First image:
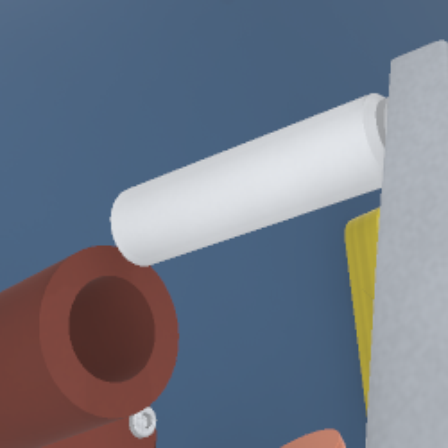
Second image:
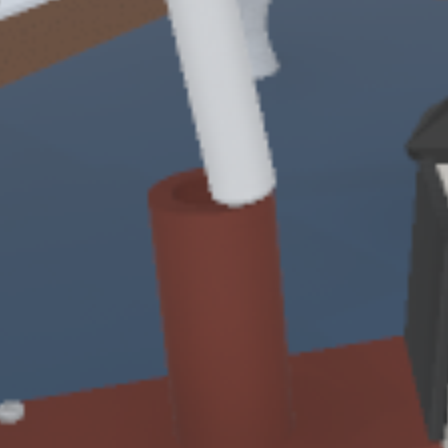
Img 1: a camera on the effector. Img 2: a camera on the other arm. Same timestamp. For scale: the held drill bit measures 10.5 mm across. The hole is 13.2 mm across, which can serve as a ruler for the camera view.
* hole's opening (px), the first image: [113, 327]
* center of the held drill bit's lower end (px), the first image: [134, 228]
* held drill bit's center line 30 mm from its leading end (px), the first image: [317, 162]
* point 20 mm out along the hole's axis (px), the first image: [222, 280]
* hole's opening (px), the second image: [210, 189]
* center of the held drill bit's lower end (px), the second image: [244, 193]
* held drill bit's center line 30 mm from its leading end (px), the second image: [205, 18]
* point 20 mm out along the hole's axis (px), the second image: [199, 76]
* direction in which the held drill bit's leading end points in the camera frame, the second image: [0.23, 0.89, 0.39]
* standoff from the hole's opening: 3.1 mm
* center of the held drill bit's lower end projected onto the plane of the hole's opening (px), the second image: [246, 211]
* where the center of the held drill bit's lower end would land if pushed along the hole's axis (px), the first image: [120, 235]
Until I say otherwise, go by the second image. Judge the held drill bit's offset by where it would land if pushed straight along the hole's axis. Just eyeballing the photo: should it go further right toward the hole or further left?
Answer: It should go further left.
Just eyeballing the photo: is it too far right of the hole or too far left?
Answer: It's too far right.
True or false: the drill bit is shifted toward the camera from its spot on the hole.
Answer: True
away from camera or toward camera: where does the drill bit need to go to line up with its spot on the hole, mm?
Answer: away from camera, 10.9 mm
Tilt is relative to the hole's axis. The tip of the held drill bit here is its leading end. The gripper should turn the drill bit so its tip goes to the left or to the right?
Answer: So the tip goes to the left.
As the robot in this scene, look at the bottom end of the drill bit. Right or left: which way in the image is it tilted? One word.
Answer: right
